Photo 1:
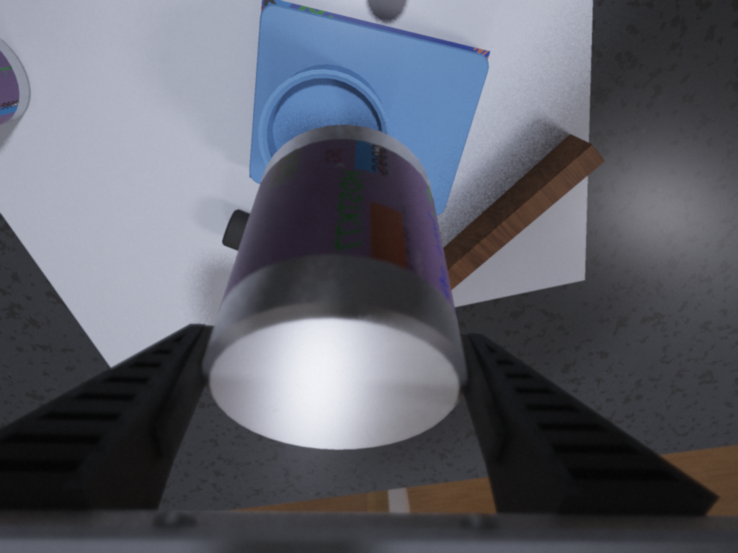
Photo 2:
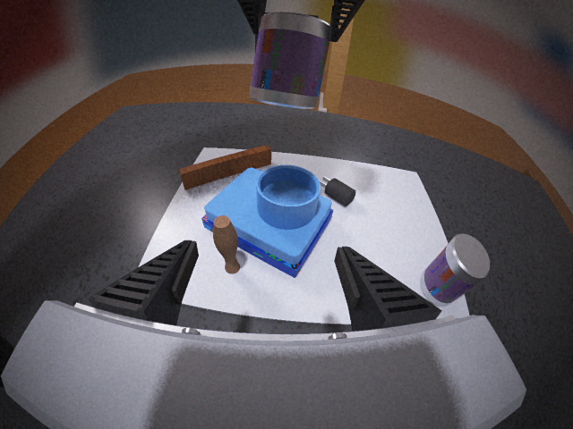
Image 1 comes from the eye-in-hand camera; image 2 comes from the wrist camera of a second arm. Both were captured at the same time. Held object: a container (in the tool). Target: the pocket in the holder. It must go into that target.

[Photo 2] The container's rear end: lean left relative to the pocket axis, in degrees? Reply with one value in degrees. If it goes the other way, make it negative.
-6

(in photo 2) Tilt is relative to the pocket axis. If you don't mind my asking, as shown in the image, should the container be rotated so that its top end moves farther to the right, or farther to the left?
Its top end should move 6° farther to the left.

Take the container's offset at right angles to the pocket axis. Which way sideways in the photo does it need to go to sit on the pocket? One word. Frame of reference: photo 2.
right

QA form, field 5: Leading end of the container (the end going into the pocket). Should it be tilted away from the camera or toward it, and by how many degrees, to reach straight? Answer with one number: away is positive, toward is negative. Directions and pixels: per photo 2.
14°

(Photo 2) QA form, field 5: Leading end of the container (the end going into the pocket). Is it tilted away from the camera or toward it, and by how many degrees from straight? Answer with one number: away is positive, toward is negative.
-14°

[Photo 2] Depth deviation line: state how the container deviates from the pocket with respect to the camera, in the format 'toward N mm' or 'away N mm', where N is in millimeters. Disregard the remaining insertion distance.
away 4.1 mm

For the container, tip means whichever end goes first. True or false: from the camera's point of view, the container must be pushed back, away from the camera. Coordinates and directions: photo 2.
False
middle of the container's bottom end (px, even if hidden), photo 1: x=346, y=203
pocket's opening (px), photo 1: x=325, y=142
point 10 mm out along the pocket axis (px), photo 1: x=324, y=147
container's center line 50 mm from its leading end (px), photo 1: x=339, y=321
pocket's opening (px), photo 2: x=288, y=183
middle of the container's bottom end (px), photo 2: x=282, y=102
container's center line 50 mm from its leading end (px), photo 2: x=292, y=44
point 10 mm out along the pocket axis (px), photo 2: x=289, y=175
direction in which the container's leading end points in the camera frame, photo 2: [-0.16, 0.81, 0.56]
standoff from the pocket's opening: 83.6 mm
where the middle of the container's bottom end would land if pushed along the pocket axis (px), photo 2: x=278, y=180
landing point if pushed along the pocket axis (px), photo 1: x=348, y=144

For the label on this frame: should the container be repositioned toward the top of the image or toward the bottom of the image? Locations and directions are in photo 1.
Top

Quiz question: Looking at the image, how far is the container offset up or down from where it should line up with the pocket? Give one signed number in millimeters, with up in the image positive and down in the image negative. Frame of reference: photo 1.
-1.0 mm

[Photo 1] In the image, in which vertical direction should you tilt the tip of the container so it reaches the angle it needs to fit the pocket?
Down

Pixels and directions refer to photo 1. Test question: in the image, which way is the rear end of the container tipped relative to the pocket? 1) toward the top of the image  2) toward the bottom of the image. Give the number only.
2
